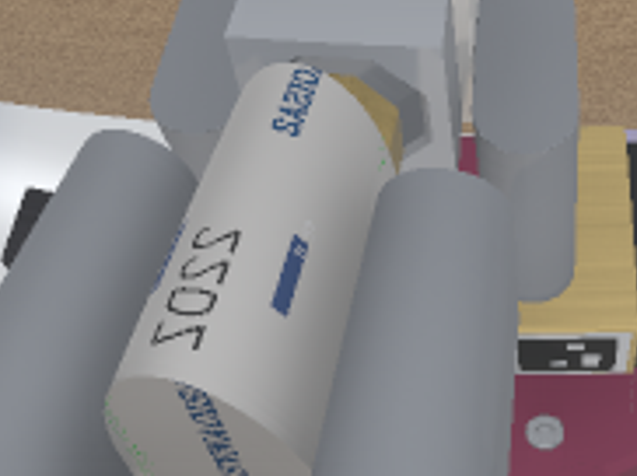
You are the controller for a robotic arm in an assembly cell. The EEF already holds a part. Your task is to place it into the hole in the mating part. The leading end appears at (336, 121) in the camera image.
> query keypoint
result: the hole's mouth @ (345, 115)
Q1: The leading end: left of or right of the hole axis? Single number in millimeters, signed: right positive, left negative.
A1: -0.7
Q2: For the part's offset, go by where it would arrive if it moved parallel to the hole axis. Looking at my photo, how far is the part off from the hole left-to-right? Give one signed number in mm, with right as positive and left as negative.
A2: -0.7 mm
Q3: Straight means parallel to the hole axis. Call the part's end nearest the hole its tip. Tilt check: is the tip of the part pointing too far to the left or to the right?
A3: right
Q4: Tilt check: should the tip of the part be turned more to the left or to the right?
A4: left
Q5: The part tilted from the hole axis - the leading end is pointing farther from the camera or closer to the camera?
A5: farther
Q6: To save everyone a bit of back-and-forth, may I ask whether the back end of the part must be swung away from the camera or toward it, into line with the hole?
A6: Away
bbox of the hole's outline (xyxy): [267, 62, 424, 163]
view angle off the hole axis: 51 degrees
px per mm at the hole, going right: 11.1
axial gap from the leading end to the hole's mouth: 0.9 mm
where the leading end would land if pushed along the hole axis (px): (337, 114)
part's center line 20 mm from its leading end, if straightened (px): (299, 310)
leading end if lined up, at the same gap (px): (344, 123)
